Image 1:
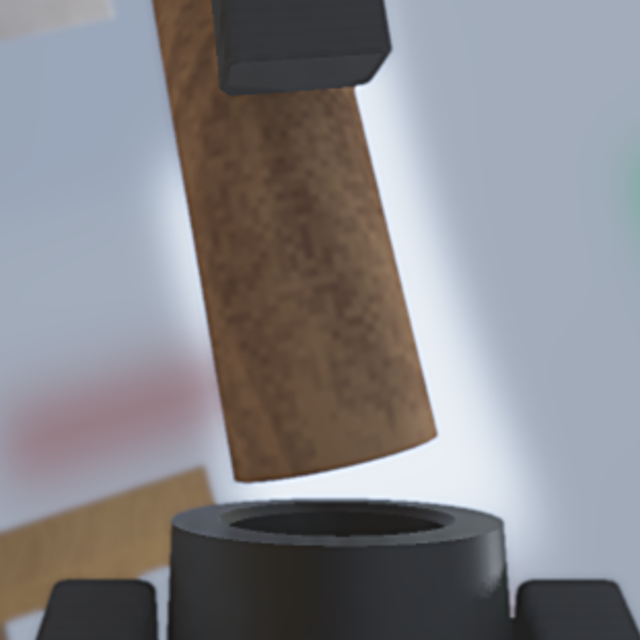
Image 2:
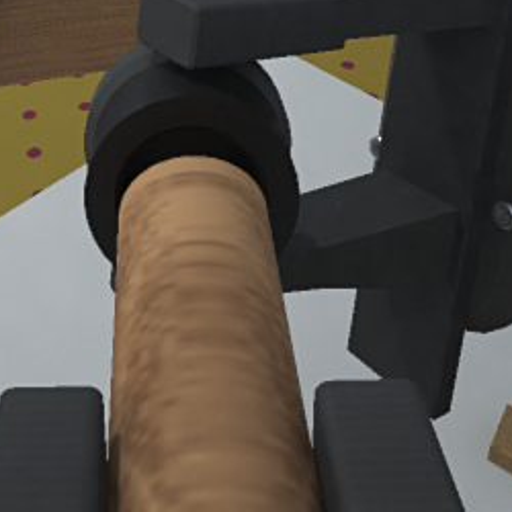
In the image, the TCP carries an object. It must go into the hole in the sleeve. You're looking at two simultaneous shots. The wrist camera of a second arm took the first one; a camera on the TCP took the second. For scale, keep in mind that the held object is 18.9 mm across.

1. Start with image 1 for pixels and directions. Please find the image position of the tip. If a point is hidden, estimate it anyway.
[336, 456]
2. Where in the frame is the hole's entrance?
[336, 516]
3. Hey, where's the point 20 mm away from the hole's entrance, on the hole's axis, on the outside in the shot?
[332, 285]
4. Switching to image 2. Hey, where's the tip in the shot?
[193, 217]
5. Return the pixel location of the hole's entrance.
[191, 199]
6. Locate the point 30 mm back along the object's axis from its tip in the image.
[208, 437]
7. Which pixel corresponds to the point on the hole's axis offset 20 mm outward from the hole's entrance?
[198, 288]
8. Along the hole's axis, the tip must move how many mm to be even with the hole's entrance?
4.9 mm
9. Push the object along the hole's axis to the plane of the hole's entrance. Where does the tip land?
[191, 198]
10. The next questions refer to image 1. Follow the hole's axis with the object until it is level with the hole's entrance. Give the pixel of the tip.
[337, 516]
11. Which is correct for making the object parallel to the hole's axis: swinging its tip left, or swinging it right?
Left
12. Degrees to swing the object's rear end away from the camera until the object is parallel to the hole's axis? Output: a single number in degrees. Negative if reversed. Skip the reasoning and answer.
2
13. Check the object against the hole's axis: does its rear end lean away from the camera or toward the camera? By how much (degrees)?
Toward, 2°
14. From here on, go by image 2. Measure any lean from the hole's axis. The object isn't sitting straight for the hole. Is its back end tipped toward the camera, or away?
Away
